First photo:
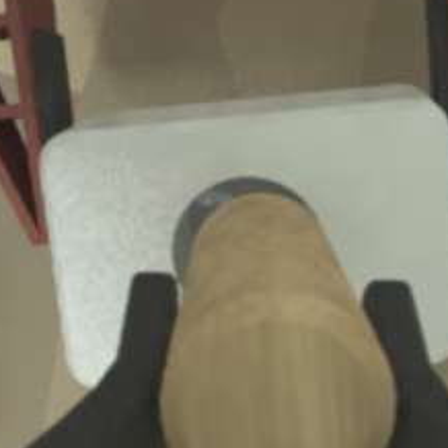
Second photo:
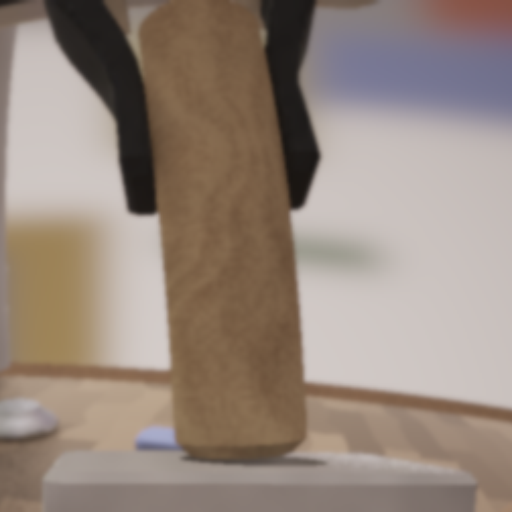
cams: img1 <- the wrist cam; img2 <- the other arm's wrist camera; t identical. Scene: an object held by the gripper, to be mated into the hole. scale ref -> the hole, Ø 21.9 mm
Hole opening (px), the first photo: (248, 253)
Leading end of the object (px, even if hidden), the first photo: (260, 260)
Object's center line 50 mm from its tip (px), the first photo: (271, 349)
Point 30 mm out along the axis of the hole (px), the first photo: (234, 309)
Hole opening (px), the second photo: (253, 459)
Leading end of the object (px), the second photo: (241, 452)
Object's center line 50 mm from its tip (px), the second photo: (213, 126)
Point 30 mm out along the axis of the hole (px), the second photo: (252, 256)
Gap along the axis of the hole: 1.0 mm
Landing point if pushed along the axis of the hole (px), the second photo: (241, 459)
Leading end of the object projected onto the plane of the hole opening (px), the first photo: (261, 259)
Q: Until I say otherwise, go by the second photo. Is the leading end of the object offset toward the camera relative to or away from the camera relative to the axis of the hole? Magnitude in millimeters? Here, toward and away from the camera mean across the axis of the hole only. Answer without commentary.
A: Away, 0.4 mm
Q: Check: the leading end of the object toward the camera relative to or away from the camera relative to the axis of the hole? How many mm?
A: Away, 0.4 mm
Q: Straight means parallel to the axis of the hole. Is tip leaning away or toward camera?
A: away
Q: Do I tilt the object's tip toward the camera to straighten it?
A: Yes.
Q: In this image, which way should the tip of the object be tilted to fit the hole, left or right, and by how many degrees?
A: Left, 3 degrees
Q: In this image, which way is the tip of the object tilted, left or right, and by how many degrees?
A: Right, 3 degrees
